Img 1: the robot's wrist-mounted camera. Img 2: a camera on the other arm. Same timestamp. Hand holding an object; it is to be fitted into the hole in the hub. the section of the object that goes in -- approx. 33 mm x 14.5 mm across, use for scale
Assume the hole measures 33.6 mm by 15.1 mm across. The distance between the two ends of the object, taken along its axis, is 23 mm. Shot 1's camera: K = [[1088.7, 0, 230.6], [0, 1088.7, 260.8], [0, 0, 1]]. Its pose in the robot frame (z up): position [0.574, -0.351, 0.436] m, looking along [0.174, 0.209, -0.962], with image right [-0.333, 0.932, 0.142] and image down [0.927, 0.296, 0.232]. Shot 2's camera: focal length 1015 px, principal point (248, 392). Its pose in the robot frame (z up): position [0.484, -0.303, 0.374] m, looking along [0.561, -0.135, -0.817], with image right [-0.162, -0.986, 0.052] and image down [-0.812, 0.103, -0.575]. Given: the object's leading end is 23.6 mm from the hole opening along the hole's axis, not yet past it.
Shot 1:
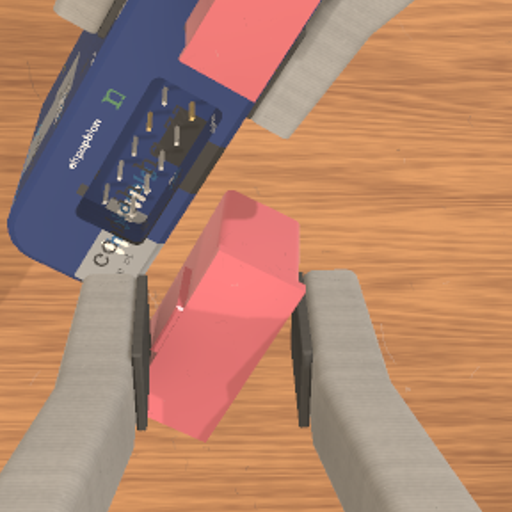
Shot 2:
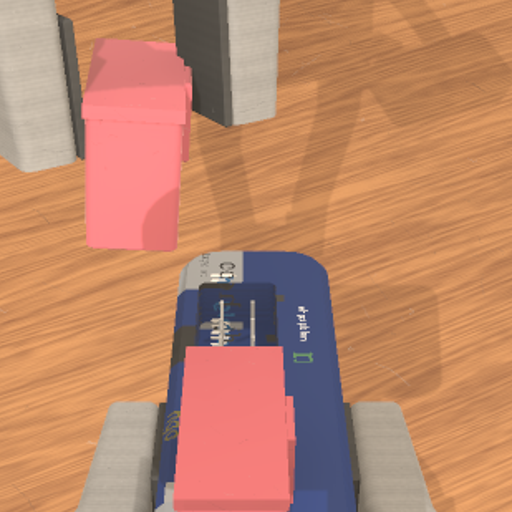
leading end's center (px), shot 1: (222, 276)
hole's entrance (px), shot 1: (147, 164)
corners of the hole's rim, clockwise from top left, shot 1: (155, 74), (226, 112), (140, 248), (72, 214)
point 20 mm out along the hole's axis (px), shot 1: (143, 213)
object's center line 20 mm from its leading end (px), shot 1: (213, 340)
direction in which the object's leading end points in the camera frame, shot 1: [0.06, -0.50, 0.86]
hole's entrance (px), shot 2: (236, 329)
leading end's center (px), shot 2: (134, 207)
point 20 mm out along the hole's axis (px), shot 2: (235, 233)
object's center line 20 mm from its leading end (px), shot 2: (136, 92)
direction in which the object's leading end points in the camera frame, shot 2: [-0.08, 0.82, 0.56]
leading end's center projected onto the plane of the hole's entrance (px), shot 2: (143, 322)
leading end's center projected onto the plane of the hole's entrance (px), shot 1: (219, 214)
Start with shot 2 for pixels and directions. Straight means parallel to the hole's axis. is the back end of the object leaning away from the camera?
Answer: yes
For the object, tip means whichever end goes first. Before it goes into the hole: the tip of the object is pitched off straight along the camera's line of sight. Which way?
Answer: Toward the lens
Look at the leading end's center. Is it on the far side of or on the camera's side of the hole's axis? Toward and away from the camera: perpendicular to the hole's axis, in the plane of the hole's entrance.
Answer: far side
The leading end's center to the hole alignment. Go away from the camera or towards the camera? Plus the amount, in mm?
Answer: towards, 3.6 mm
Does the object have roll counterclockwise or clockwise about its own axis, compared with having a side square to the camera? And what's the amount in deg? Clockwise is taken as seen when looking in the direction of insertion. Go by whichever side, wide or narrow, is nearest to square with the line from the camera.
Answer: clockwise, 1°
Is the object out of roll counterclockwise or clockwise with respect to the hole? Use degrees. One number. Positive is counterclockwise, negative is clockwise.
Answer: 4
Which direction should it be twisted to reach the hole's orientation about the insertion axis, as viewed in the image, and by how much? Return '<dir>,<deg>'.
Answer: clockwise,4
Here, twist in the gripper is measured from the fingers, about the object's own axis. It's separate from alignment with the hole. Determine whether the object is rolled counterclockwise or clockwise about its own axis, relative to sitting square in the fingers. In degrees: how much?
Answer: clockwise, 28°
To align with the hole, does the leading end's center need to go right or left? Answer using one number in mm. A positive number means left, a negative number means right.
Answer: -17.2
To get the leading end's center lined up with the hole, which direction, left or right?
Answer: right
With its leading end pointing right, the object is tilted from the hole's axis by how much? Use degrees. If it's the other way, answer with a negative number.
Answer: -5
